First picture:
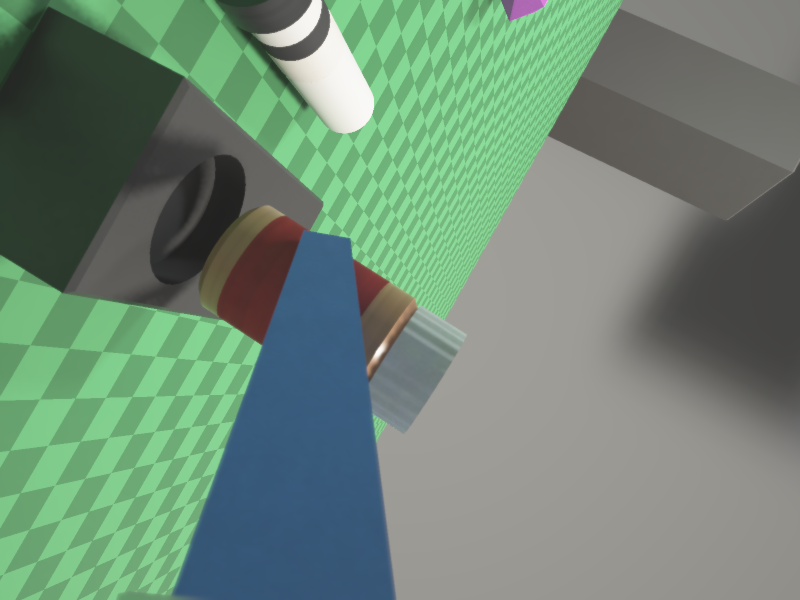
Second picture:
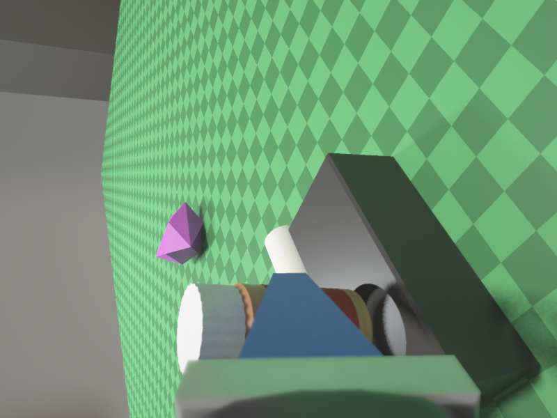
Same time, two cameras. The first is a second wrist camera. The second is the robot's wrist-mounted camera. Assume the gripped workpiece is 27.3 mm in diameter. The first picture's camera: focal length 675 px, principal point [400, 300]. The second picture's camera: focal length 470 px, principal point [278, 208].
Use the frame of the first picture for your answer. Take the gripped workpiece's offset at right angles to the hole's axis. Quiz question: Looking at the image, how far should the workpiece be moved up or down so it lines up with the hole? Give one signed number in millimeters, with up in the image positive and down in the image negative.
+3 mm
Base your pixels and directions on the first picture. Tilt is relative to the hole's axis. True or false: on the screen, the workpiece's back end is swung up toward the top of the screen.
False
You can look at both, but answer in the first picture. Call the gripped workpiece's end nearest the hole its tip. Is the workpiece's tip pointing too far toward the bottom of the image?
No
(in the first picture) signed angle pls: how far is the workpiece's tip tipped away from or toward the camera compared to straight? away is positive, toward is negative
-7°
